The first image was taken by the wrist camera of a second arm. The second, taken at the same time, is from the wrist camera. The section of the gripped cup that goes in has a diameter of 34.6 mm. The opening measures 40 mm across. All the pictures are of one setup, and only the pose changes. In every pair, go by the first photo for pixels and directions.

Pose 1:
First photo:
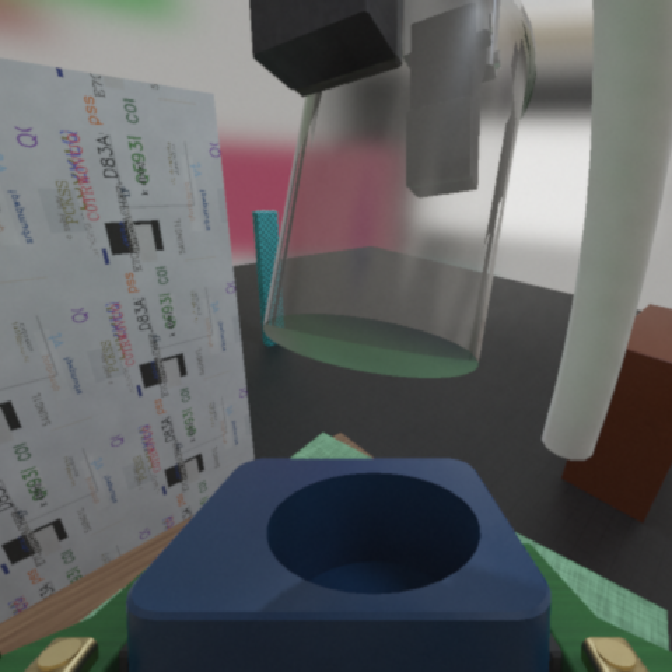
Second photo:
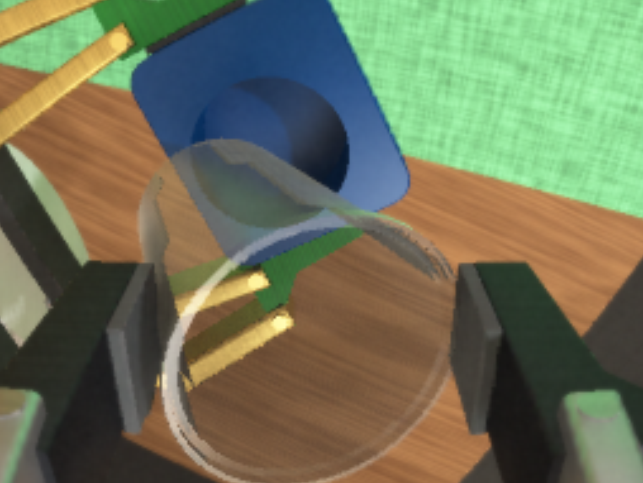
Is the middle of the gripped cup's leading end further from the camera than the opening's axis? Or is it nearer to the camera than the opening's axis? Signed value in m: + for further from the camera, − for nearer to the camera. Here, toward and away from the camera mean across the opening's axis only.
-0.0090
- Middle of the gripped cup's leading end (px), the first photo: [369, 352]
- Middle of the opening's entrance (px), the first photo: [373, 516]

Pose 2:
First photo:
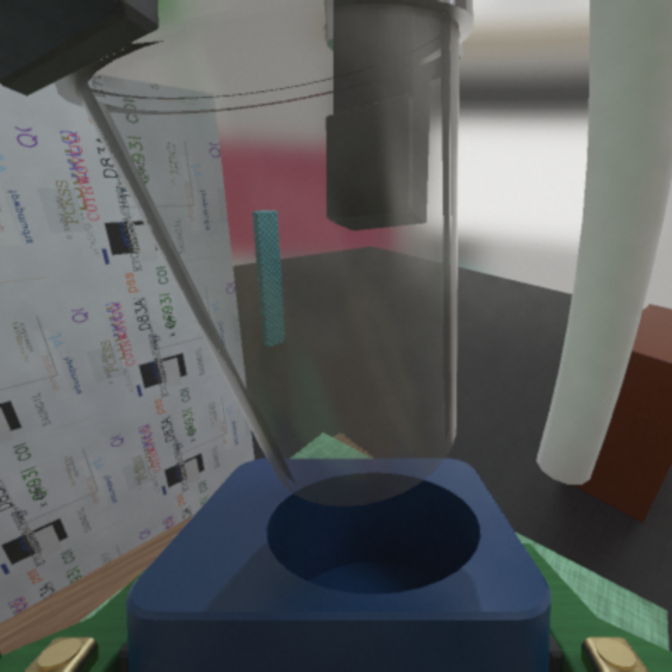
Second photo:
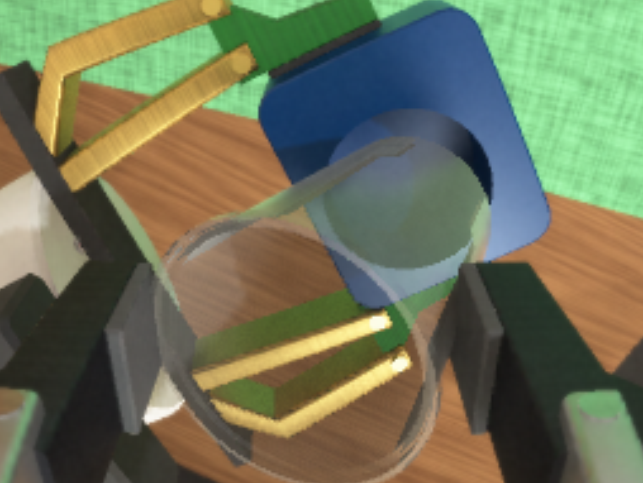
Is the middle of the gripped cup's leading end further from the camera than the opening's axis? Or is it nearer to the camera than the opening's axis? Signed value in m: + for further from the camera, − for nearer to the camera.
-0.0012
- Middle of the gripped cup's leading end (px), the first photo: [362, 426]
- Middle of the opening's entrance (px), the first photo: [373, 516]

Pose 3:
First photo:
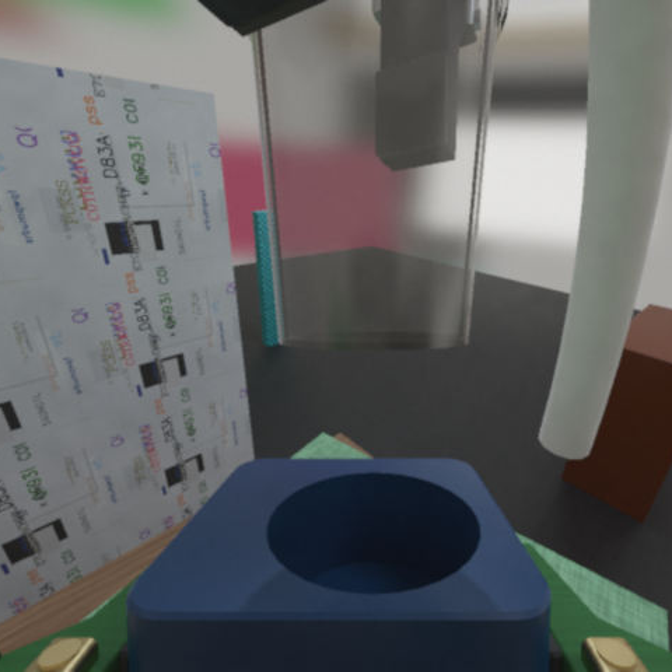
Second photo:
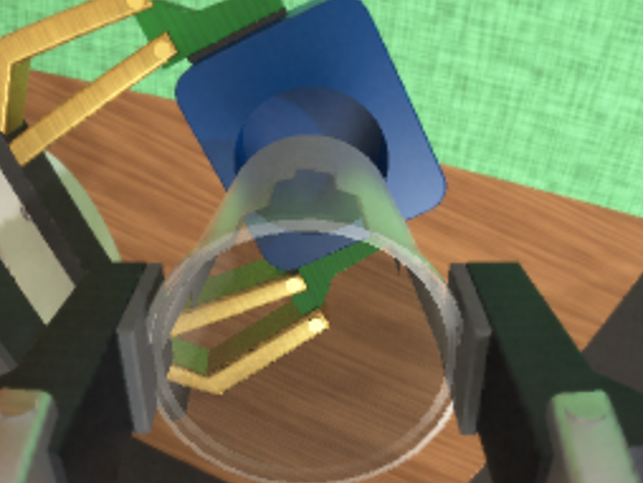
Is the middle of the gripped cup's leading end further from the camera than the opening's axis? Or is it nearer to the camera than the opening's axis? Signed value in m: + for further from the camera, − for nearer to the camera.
0.0000
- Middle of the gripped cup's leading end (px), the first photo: [373, 341]
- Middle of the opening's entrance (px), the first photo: [373, 516]

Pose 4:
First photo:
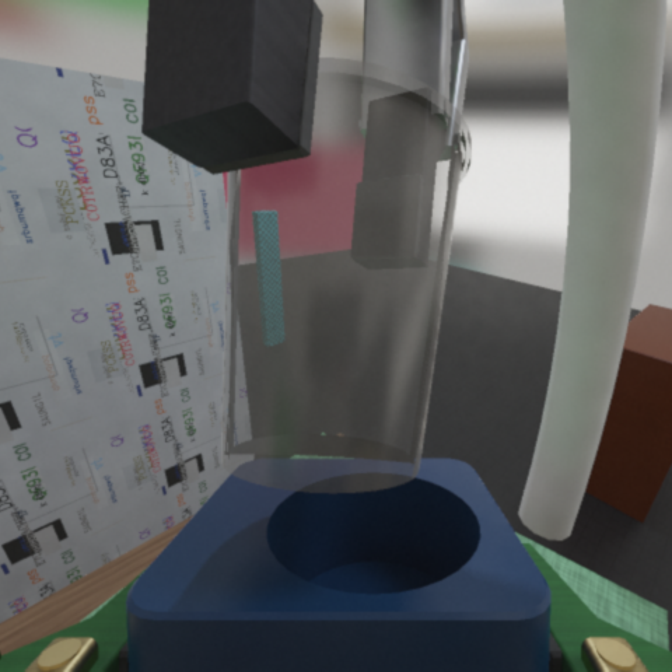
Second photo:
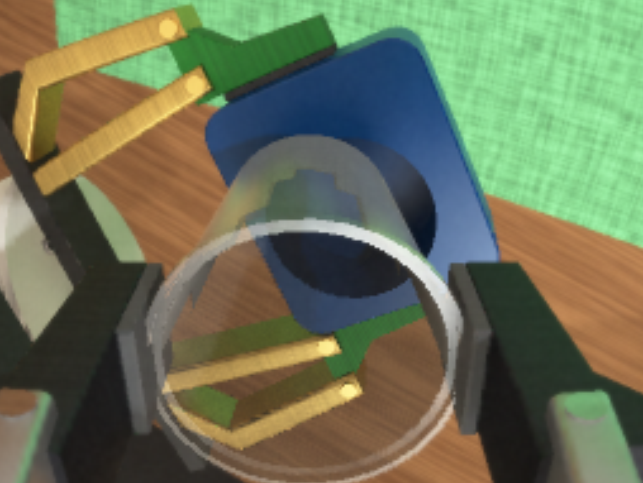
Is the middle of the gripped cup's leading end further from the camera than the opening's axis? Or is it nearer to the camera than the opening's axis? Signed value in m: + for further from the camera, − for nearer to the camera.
-0.0032
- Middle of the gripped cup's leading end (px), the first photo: [323, 458]
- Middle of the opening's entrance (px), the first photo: [373, 516]
